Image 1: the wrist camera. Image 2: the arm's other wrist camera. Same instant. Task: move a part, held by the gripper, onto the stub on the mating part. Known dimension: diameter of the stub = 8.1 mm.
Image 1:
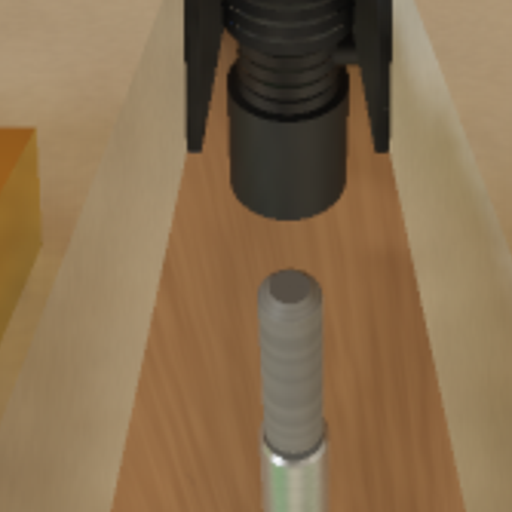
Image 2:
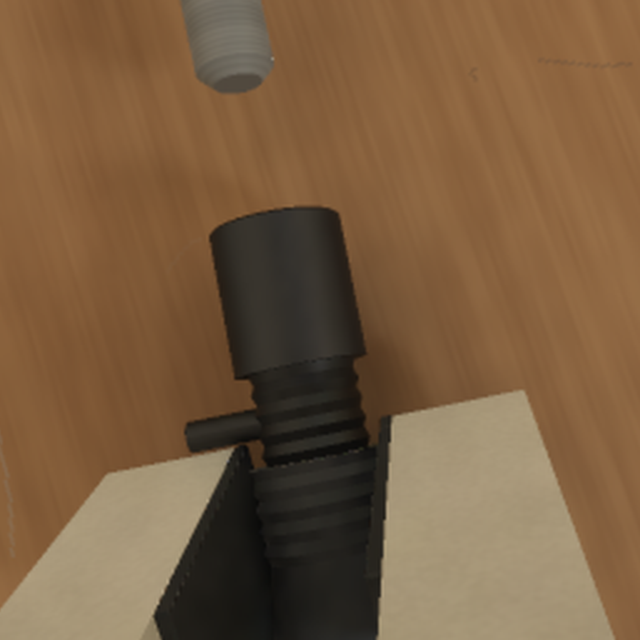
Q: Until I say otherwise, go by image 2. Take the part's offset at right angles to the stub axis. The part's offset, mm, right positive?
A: 0.7 mm

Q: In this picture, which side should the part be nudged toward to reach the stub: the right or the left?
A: It should be nudged toward the left.

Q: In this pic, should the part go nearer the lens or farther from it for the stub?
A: Nearer
